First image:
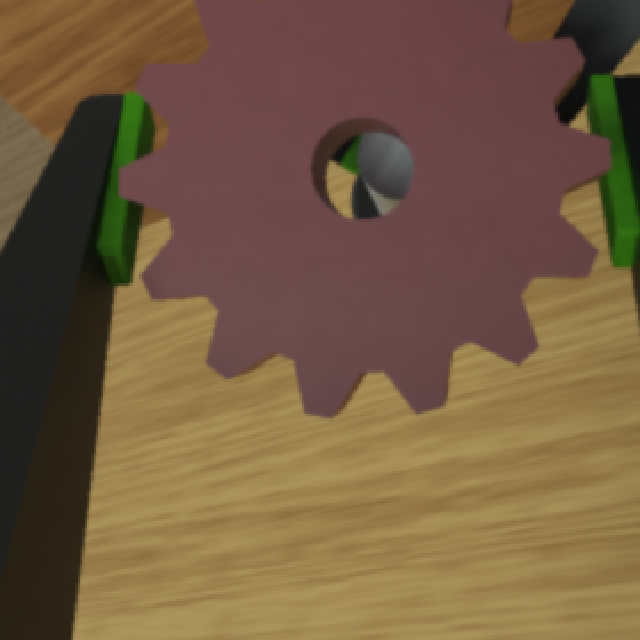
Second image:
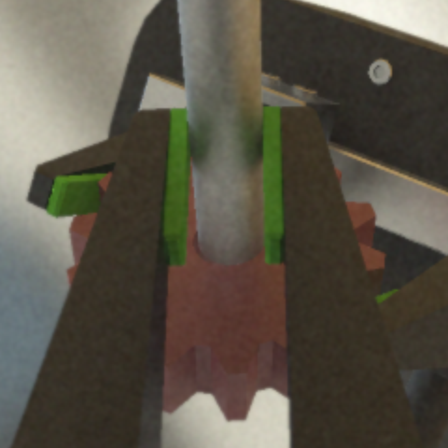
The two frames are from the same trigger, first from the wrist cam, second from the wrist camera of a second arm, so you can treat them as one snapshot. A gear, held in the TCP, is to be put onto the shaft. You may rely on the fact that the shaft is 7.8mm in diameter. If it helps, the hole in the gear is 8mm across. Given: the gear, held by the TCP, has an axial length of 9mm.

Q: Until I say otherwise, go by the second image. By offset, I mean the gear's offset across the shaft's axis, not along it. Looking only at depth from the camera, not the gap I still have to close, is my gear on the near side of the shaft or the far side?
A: It's on the far side.

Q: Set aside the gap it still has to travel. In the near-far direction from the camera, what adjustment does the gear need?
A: Move it nearer the camera.

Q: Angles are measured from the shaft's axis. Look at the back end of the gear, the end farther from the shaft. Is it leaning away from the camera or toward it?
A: Away

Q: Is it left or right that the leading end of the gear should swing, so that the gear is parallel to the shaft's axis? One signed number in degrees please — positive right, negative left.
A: -2

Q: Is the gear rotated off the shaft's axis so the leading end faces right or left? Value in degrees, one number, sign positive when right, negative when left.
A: 2
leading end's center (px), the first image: (372, 178)
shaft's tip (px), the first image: (401, 156)
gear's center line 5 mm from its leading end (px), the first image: (367, 173)
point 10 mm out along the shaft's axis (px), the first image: (399, 142)
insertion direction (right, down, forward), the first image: [0.01, 0.13, 0.99]
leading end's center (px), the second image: (226, 241)
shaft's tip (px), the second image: (231, 240)
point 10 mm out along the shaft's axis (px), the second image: (234, 296)
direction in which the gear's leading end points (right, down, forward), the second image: [0.03, -0.71, -0.70]
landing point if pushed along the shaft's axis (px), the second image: (225, 220)
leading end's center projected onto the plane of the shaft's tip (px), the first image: (374, 182)

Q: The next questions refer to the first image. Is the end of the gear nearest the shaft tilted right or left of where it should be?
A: right

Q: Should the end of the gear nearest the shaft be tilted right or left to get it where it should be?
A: left

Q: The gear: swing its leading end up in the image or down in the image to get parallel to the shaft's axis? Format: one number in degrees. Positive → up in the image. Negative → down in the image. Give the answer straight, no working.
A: 0

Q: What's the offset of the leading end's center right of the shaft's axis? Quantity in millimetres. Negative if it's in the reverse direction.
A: -2.4
